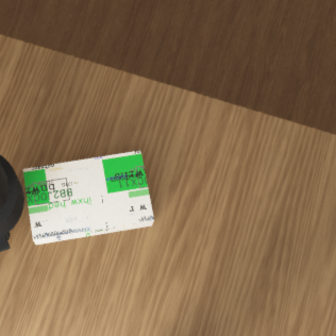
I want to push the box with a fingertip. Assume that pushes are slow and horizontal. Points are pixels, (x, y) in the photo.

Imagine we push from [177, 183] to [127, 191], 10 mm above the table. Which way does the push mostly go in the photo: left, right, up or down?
left

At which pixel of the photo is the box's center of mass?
[88, 197]

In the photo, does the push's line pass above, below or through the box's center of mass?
Through it

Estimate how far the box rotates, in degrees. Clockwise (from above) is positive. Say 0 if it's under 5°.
0
